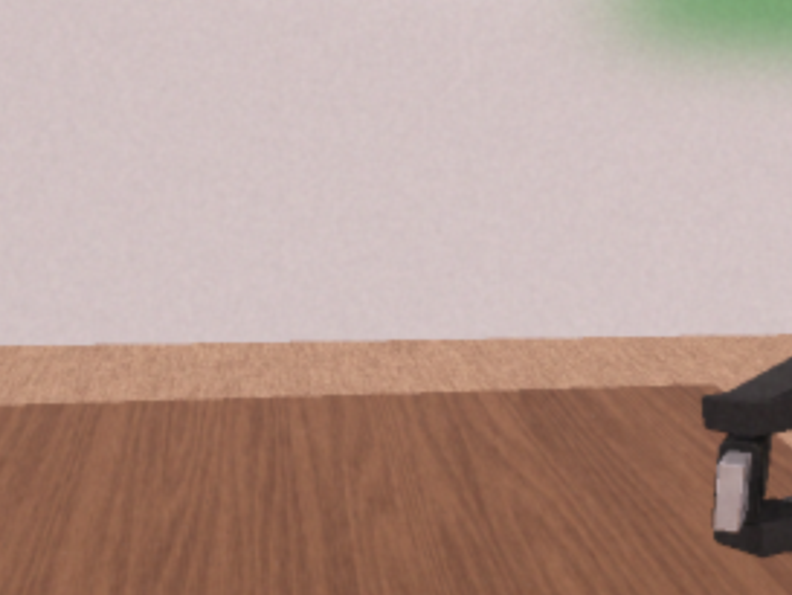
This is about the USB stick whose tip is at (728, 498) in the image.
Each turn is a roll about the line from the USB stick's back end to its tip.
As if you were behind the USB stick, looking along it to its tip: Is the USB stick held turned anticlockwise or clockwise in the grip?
anticlockwise
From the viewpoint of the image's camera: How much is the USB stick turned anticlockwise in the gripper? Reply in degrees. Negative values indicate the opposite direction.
-10
